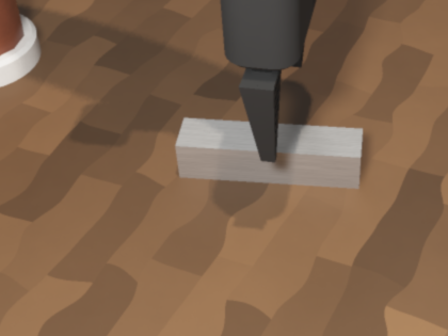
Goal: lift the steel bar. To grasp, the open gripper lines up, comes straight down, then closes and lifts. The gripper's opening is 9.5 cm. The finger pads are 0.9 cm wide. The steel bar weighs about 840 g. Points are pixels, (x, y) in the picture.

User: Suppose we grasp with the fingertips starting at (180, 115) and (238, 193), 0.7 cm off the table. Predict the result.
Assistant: It swings in the fingers, since they grip too far from its center of mass.
